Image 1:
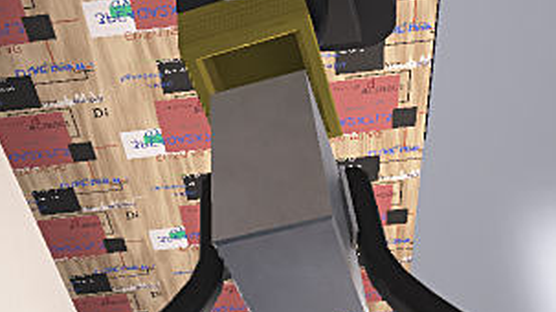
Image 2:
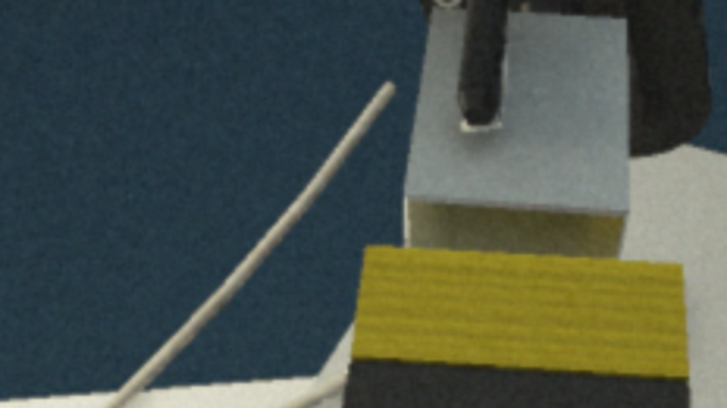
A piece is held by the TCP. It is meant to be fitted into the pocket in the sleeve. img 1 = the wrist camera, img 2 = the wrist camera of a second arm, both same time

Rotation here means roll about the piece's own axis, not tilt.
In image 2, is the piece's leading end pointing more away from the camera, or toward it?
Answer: toward

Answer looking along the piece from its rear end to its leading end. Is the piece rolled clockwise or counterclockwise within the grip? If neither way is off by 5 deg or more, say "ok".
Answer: counterclockwise
